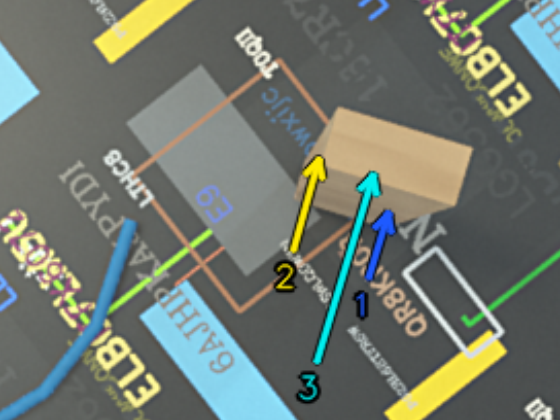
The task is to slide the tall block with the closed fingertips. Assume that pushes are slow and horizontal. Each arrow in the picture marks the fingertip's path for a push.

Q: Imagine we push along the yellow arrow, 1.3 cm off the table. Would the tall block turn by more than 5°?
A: Yes.
